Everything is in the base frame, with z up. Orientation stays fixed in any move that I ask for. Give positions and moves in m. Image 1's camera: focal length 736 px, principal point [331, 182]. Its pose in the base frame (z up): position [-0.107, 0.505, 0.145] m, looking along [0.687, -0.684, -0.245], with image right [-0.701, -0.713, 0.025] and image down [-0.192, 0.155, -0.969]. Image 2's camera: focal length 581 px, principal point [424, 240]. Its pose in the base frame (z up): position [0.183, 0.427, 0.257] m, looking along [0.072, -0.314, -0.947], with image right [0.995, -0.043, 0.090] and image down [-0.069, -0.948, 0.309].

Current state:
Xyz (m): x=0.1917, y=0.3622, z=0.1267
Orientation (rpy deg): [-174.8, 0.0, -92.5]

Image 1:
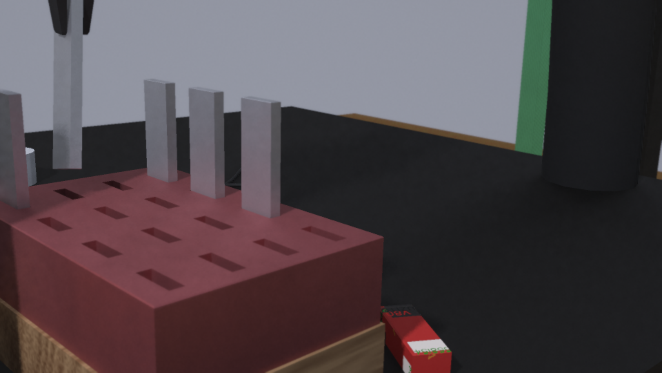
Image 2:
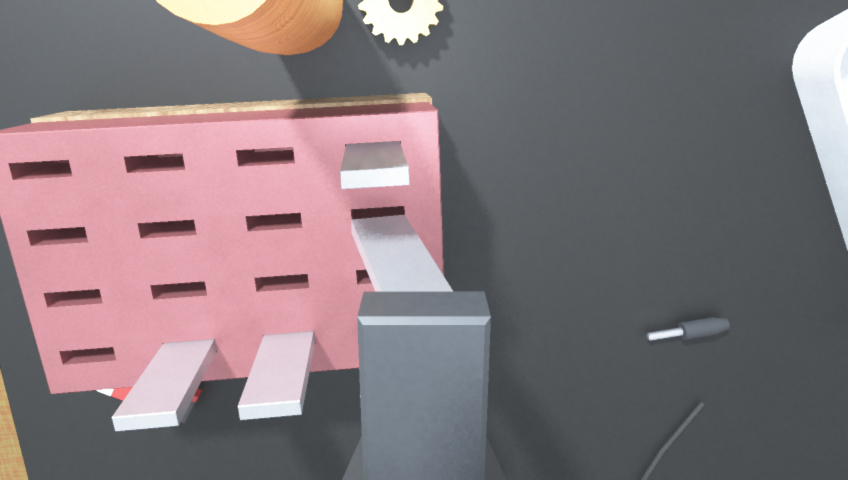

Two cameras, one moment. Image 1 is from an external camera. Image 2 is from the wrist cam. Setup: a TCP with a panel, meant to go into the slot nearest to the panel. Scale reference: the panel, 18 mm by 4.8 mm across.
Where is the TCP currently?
x=0.1917, y=0.3622, z=0.1267
